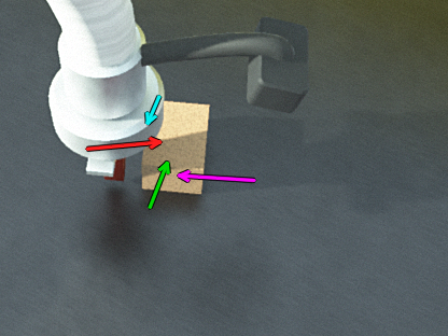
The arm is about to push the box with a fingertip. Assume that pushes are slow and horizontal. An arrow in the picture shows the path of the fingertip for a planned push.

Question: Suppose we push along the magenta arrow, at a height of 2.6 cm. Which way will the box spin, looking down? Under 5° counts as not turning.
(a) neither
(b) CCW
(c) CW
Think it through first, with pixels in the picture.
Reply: The push goes from (254, 180) to (179, 175).
In the picture, it goes mostly left.
The center of mass is at (175, 146). Projected to the push's height, it's at (176, 141).
The push's line passes below the center of mass.
Pushing left, below the center of mass, turns it clockwise.
Answer: c
